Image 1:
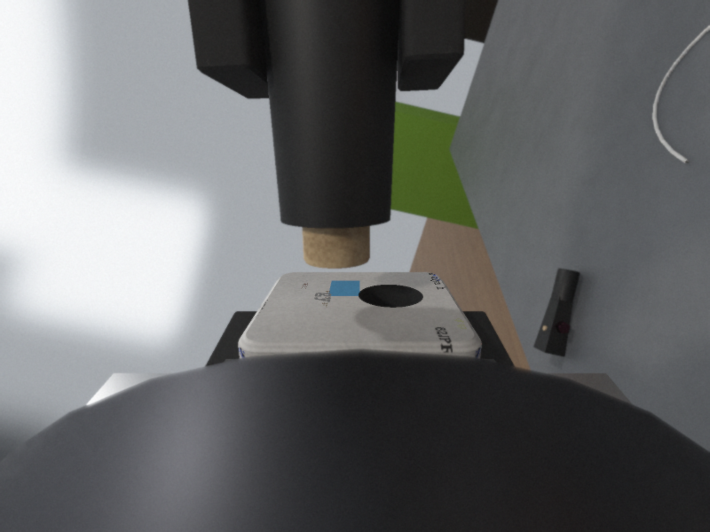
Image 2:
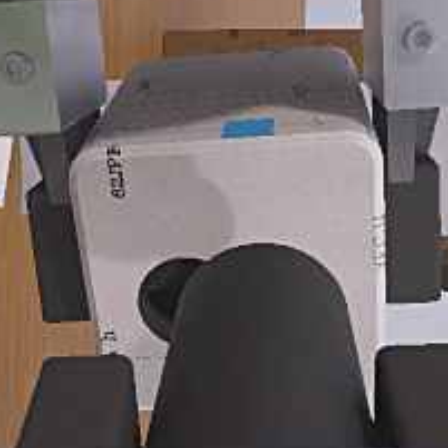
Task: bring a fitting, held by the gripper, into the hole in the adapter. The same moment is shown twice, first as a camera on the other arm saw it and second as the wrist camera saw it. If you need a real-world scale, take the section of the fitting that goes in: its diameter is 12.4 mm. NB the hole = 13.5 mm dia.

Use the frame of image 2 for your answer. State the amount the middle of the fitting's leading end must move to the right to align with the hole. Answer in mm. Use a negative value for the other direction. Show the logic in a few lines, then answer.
Tip at [263, 291], hole at [187, 303]
Gap along the axis ≈ 9.1 mm
Pushed straight in, it lands at [264, 261]
Its miss has a component of 71.3 px to the right
Scale that way ≈ 7.54 px/mm
Offset = 71.3 / 7.54 = 9.5 mm
So: -9.5

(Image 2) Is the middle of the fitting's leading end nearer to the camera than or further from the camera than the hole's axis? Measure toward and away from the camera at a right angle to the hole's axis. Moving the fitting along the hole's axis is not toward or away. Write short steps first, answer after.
Image 2: tip at [263, 291], hole at [187, 303]
Image 1: tip at [337, 260], hole at [390, 295]
Let g be the gap along the axis, d the offset away from image 2's camera, and s the offset to the right in image 2
s ≈ 9.4 mm
In image 2 it looks -3.2 mm out along the axis: 0.45 g + 0.89 d - 0.07 s = -3.2
In image 1 it looks 6.3 mm out along the axis: 0.94 g + 0.35 d + 0.04 s = 6.3
Solving: g = 9.1 mm, d = -7.4 mm
So: Nearer

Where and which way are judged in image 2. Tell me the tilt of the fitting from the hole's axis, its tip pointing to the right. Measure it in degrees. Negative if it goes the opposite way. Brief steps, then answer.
Tip at [263, 291]
30 mm back along its center line: [261, 432]
If it were straight, that would be at [258, 427]
The difference has a component of 3.5 px to the right
At about 10.52 px/mm, that's 3.5 / 10.52 = 0.3 mm
Its back end leans asin(0.3 / 30) = 1° that way, so its tip points to the left
So: -1
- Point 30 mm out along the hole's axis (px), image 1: [394, 142]
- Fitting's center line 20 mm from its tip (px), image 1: [334, 148]
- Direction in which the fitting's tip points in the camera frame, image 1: [0.01, 0.96, 0.29]
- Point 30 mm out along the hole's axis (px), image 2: [163, 427]
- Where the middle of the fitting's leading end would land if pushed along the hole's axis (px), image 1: [337, 304]
